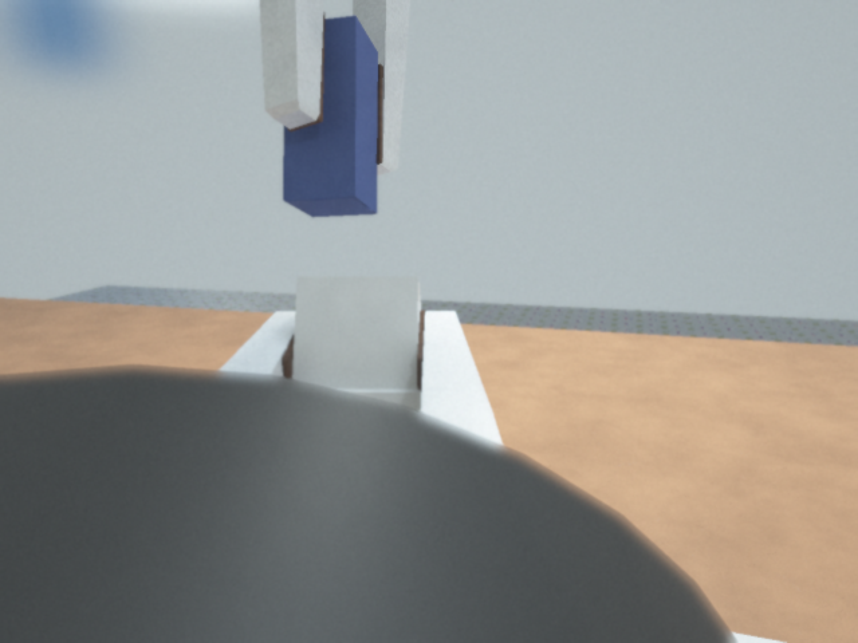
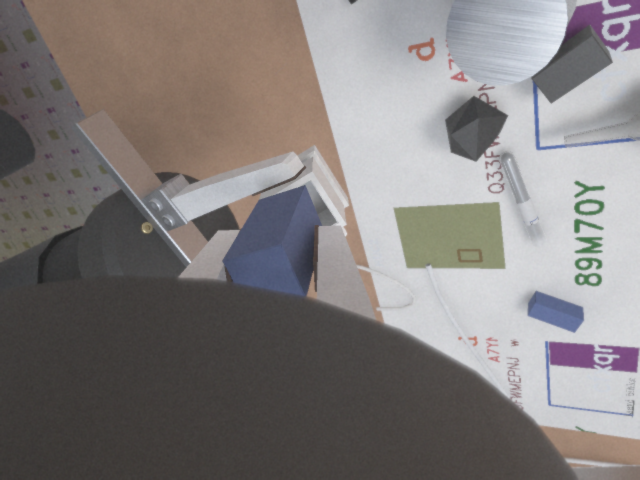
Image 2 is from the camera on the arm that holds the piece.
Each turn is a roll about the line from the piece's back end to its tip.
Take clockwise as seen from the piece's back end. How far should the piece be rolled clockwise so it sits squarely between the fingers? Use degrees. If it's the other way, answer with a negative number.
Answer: 18

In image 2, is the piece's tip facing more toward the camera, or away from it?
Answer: Away
